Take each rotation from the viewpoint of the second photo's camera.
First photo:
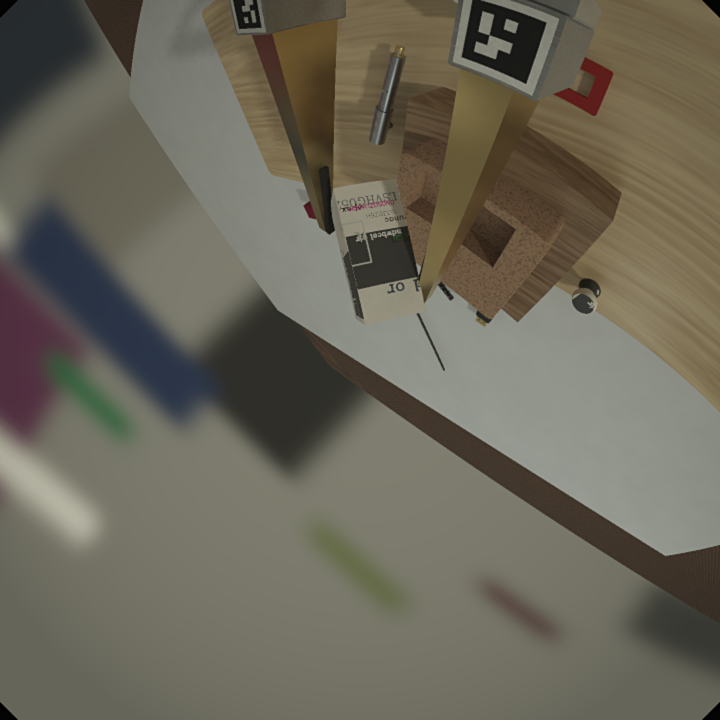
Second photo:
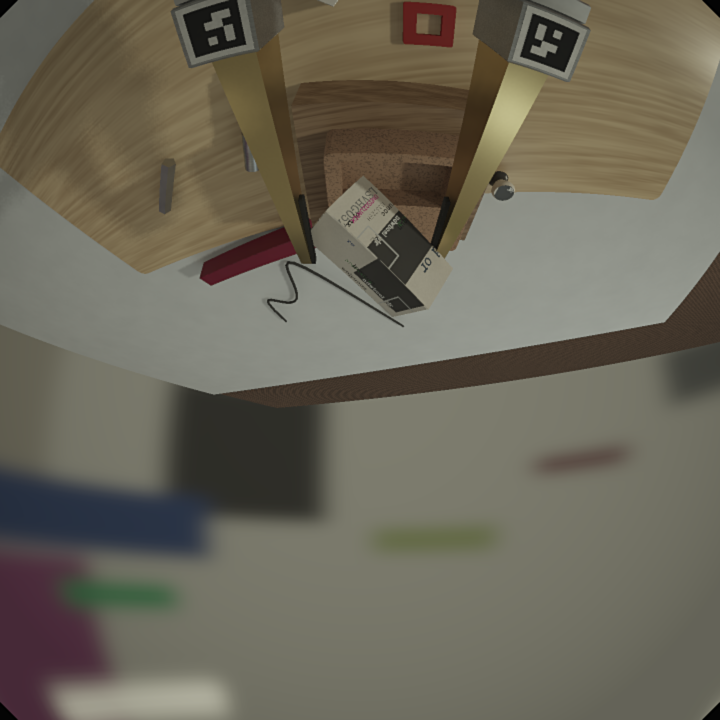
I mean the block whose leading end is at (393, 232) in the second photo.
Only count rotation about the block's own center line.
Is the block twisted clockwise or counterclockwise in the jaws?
clockwise
